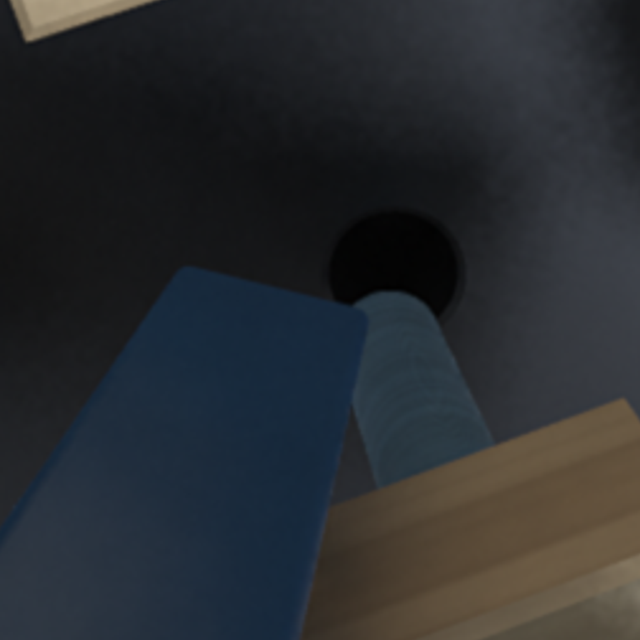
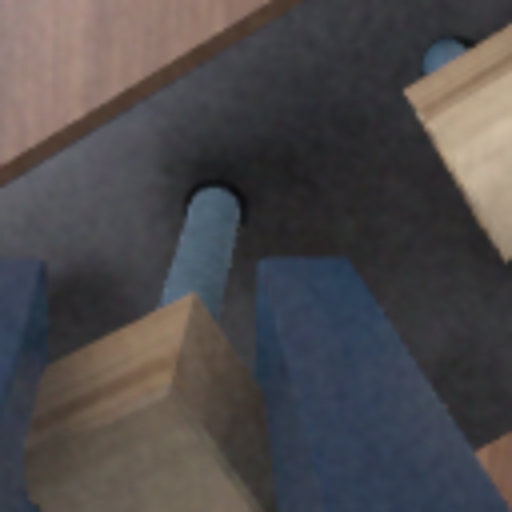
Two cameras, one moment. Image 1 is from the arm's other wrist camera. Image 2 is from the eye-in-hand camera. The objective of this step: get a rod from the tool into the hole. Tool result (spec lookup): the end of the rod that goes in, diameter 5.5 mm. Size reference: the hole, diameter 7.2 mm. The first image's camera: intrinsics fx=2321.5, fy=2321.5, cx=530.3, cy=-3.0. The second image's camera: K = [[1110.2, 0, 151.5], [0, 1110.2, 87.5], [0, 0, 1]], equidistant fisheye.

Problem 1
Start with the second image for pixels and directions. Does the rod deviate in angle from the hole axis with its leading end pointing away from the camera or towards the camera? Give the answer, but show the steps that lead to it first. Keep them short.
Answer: If it were straight, the rod would be seen about 17° from end-on
It's seen about 22° from end-on
Its tail end leans 22 - 17 = 5° away from the camera, so its leading end points towards the camera
Answer: Towards
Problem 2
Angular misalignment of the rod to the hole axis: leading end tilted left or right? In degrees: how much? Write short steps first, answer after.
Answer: Leading end at (214, 211)
50 mm back along its center line: (147, 471)
If it were straight, that would be at (193, 421)
The difference has a component of 41.4 px left
At about 14.51 px/mm, that's 41.4 / 14.51 = 2.9 mm
Its tail end leans asin(2.9 / 50) = 3° that way, so its leading end points right
Answer: Right, 3 deg
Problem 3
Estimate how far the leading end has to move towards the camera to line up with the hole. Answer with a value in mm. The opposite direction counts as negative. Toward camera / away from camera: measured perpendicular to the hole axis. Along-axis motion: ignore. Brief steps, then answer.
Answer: The second image: leading end at (214, 211), hole at (216, 210)
The first image: leading end at (388, 342), hole at (393, 276)
Let g be the gap along the axis, d the offset away from the second image's camera, and s the offset to the right in the second image
s ≈ -0.1 mm
In the second image it looks 0.1 mm out along the axis: 0.29 g + 0.96 d = 0.1
In the first image it looks 3.5 mm out along the axis: 0.3 g - 0.88 d - 0.36 s = 3.5
Solving: g = 6.3 mm, d = -1.8 mm
Answer: -1.8
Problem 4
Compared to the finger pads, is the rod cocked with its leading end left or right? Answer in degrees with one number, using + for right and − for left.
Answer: 8
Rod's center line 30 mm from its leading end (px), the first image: (465, 540)
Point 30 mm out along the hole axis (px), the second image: (207, 305)
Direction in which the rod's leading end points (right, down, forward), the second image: [0.14, -0.26, 0.95]
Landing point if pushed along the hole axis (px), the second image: (216, 196)
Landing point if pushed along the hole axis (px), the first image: (386, 305)
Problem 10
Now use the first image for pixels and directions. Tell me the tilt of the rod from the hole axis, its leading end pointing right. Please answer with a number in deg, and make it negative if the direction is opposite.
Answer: -5
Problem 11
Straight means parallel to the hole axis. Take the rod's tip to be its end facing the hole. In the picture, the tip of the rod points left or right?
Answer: left
